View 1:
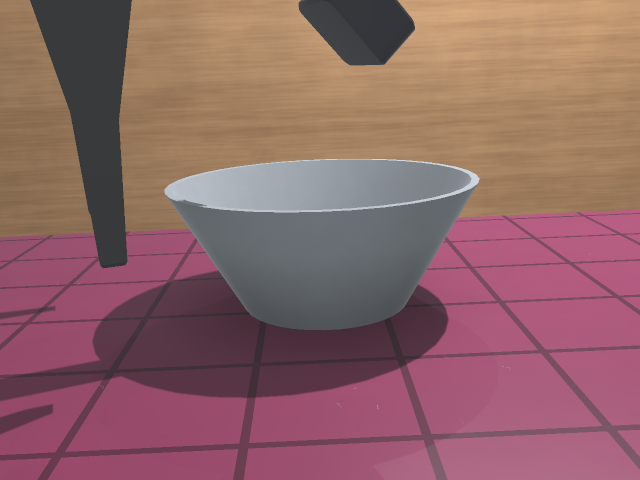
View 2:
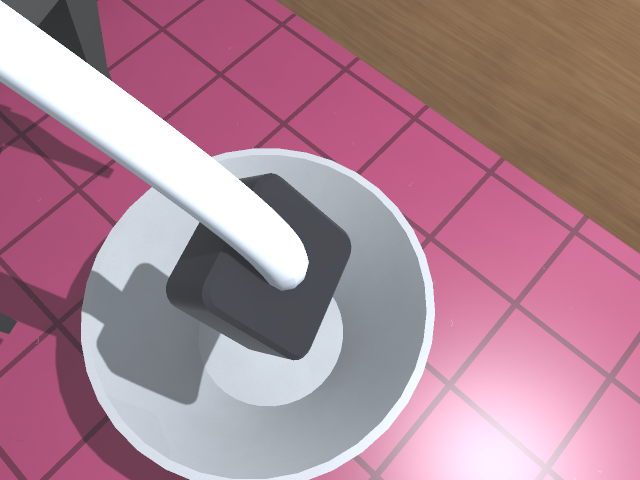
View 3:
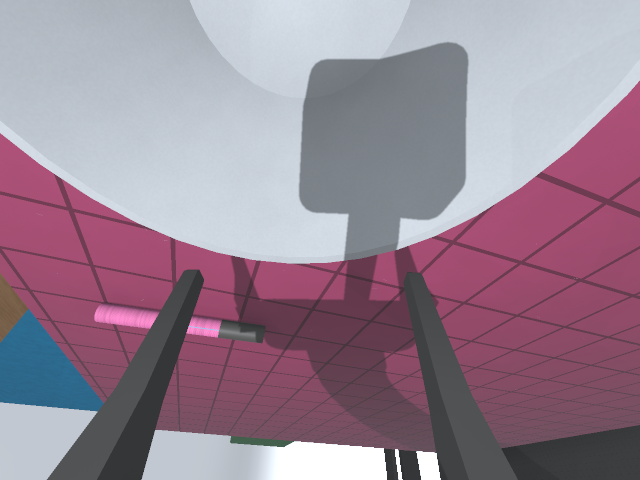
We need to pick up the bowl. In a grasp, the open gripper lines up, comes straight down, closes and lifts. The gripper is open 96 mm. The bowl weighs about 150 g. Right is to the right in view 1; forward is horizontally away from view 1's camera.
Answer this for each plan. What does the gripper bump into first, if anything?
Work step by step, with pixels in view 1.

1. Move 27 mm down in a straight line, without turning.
Path of the gripper's tip: (105, 235) to (112, 293)
Height above the table: 46 mm to 19 mm
Nothing is in the way.
Answer: Nothing
